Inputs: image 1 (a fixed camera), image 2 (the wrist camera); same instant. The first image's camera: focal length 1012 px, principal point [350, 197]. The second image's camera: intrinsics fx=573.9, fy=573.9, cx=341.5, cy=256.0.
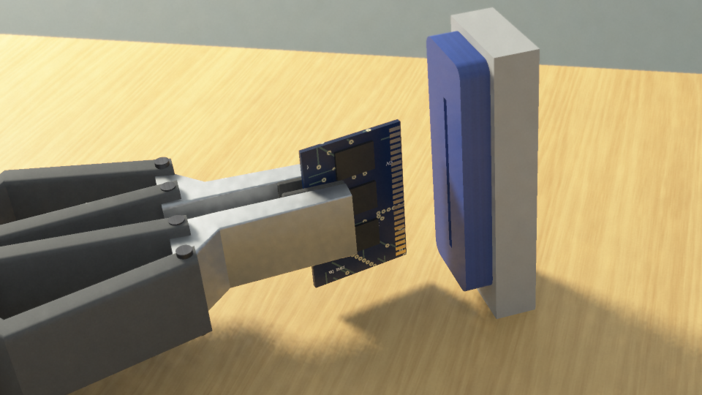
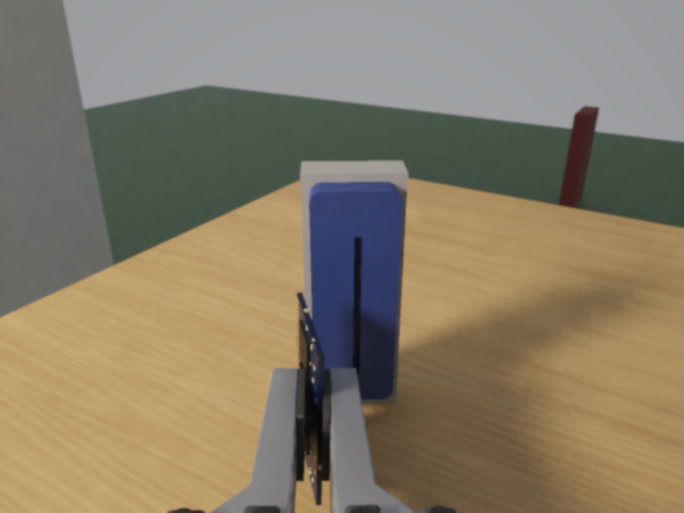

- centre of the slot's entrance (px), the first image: [447, 175]
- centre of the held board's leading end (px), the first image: [402, 189]
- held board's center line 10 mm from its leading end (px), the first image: [374, 199]
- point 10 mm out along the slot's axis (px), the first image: [415, 183]
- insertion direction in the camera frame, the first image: [0.96, -0.21, 0.18]
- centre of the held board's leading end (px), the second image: [299, 362]
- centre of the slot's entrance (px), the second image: [357, 310]
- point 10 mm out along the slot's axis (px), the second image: [359, 328]
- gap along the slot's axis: 8.7 mm
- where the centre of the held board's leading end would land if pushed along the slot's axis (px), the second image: [300, 346]
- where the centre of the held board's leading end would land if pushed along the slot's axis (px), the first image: [429, 183]

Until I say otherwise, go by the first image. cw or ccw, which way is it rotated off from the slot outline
cw

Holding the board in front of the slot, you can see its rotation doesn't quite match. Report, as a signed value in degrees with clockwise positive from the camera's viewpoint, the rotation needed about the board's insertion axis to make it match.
-1.7 degrees

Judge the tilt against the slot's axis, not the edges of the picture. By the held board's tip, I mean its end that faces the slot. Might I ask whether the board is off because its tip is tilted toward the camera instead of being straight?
No

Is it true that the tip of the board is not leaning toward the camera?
Yes

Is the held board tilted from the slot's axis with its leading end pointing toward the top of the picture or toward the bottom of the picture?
up

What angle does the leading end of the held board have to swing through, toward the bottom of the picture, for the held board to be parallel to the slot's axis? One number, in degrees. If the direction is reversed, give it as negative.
6.0

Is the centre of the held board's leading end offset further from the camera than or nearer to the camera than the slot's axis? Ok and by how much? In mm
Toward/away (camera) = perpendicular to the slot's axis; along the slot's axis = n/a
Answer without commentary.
22.4 mm further

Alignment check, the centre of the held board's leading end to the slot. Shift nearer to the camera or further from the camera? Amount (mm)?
22.4 mm nearer

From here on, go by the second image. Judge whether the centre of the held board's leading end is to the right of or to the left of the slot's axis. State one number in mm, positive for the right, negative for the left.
-18.3

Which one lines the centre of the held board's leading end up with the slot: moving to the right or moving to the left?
right
